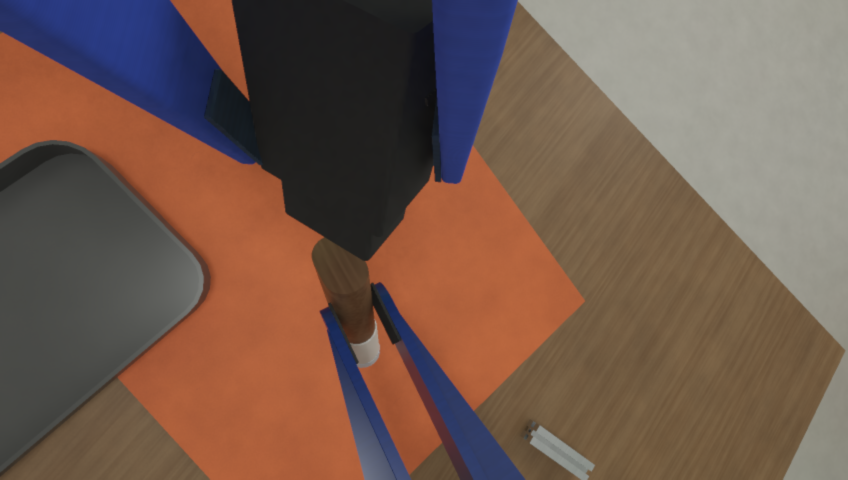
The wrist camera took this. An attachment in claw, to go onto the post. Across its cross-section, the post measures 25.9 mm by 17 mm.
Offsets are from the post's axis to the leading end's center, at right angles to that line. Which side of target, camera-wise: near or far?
Far.

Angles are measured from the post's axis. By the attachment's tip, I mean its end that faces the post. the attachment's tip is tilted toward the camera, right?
yes

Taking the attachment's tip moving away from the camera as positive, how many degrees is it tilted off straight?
-3°

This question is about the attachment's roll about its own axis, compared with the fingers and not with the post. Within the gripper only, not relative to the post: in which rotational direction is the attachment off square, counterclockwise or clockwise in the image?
Clockwise

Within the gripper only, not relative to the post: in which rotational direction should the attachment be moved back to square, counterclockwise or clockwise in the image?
Counterclockwise

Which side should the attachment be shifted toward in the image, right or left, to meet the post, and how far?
Left, 5.4 mm

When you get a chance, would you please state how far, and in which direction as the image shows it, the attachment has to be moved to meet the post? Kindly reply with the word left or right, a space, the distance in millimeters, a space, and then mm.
left 5.4 mm

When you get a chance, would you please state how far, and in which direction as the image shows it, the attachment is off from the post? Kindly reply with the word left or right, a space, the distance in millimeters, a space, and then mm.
right 5.4 mm

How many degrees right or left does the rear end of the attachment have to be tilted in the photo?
8° left.

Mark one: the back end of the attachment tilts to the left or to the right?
right

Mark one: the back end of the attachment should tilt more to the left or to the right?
left

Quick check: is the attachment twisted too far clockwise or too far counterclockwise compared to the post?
counterclockwise

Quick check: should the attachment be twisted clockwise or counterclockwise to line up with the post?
clockwise

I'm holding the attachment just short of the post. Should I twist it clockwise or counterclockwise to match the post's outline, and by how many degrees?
Clockwise, 28 degrees.
